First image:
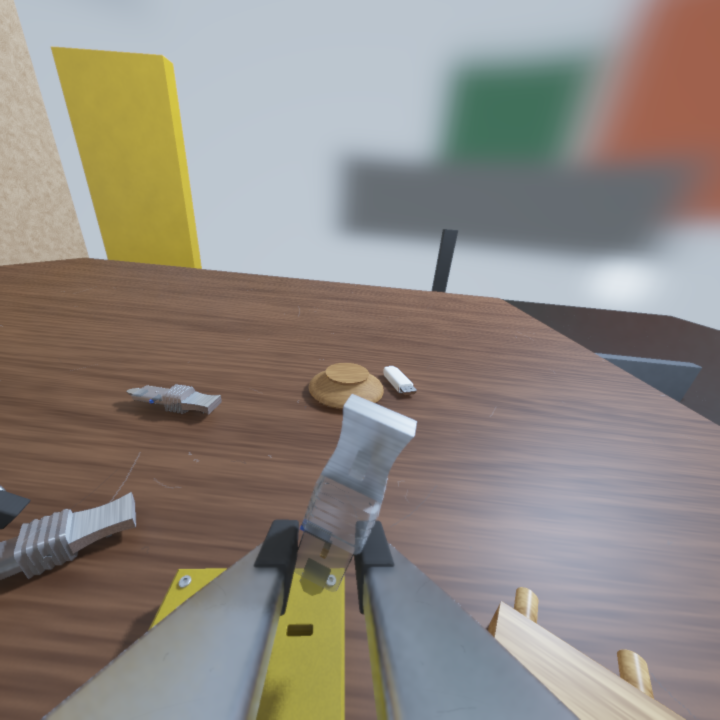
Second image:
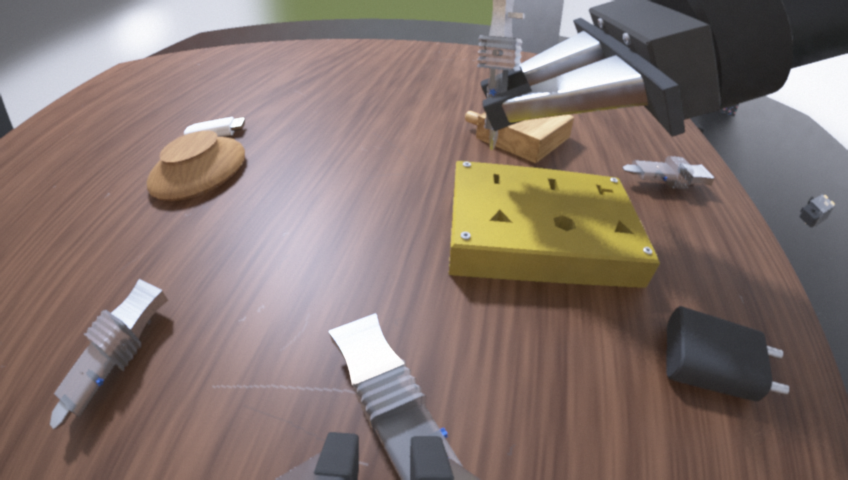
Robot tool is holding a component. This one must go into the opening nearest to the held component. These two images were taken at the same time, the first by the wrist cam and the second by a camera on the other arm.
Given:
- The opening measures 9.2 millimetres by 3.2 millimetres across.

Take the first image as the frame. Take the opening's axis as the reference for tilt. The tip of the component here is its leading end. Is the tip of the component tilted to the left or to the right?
The tip is tilted to the left.
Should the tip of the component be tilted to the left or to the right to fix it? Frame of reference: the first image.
The tip should be tilted to the right.
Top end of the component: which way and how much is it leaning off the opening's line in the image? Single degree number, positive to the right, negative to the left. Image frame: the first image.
13°
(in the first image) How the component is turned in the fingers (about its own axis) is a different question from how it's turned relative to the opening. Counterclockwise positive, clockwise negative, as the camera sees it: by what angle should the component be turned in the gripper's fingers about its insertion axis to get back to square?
19°
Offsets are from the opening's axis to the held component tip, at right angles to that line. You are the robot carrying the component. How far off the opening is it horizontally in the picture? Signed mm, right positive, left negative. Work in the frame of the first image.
+2.8 mm
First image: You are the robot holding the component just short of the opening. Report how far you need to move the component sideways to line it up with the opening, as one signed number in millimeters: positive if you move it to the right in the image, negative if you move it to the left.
-2.8 mm
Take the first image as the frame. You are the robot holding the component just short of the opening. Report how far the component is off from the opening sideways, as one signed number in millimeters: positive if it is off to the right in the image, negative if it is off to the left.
+2.8 mm
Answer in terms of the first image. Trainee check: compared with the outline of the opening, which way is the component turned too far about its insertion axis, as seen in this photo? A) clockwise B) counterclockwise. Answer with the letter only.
A
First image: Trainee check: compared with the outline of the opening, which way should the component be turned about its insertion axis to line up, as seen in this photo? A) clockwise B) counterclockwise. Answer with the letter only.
B
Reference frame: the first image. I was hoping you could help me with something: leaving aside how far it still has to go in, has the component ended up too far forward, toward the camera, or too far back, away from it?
back
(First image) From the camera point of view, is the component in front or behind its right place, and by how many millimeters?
Behind, 3.7 mm
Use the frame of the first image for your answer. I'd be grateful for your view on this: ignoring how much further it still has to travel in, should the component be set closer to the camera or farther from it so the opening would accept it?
closer
